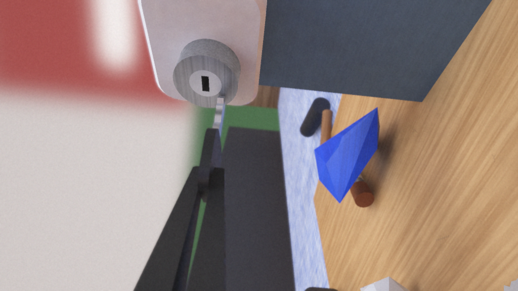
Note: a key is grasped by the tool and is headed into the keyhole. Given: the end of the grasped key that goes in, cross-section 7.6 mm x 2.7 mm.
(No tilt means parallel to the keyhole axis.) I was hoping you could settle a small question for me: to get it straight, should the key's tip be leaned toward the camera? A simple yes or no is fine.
No
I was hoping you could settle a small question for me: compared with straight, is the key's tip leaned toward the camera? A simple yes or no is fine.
Yes
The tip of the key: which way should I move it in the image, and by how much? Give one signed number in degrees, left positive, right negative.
-2.9°
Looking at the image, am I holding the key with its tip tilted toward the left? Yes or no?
Yes
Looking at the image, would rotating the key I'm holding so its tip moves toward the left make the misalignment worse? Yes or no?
Yes
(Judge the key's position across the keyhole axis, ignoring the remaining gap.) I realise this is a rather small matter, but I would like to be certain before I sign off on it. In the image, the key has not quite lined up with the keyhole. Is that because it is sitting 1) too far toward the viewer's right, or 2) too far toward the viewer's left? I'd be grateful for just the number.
1
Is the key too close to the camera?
No.
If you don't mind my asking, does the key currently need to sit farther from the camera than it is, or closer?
closer
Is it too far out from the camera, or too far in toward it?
Too far out from the camera, 4.6 mm.
